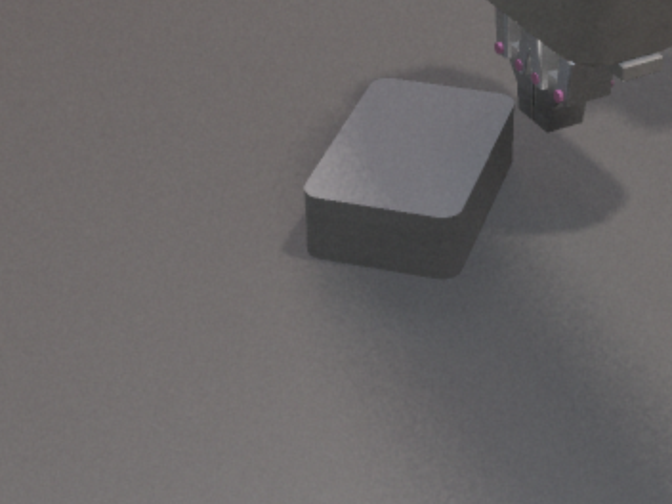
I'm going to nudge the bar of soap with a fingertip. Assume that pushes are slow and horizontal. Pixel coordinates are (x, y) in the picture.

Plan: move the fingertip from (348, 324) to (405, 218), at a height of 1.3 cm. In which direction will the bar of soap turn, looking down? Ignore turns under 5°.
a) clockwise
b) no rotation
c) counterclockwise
b
